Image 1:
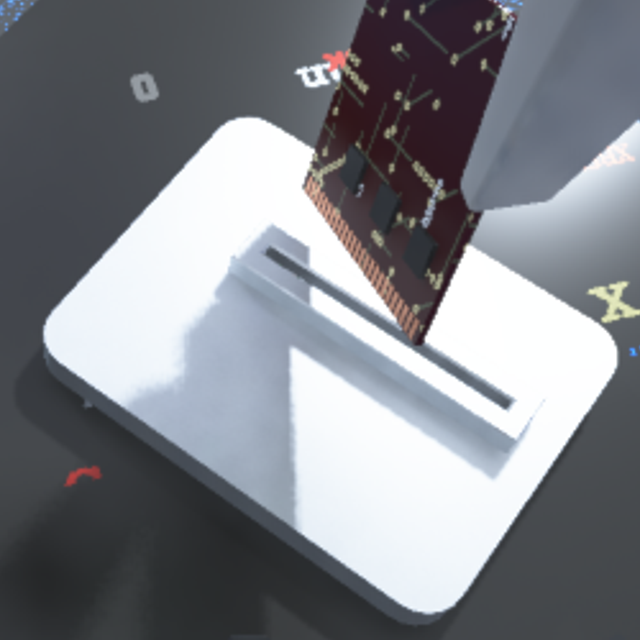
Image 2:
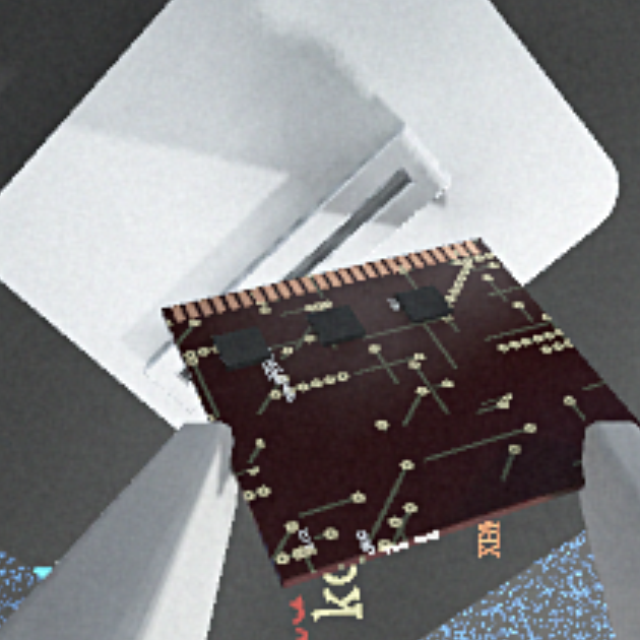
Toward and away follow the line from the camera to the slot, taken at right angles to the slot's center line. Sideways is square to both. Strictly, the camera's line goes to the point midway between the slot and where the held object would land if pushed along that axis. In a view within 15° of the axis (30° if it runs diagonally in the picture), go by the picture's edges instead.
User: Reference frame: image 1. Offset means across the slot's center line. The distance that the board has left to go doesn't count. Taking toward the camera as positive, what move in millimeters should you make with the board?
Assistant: 3.0 mm
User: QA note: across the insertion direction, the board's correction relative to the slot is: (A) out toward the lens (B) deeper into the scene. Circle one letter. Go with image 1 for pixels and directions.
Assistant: A
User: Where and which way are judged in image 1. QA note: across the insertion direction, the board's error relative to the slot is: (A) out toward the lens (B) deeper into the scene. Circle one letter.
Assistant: B
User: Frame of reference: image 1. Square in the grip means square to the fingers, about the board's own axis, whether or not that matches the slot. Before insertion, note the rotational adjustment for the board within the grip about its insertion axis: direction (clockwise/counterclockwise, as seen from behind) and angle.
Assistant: Counterclockwise, 4°
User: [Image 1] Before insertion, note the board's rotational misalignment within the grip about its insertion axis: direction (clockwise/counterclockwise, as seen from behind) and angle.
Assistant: Clockwise, 4°
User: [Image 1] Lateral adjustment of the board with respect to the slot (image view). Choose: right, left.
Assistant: Right
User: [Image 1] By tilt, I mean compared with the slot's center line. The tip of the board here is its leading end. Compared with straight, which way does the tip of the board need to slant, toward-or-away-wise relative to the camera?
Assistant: Away from the camera
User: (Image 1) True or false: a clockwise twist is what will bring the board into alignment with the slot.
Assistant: False
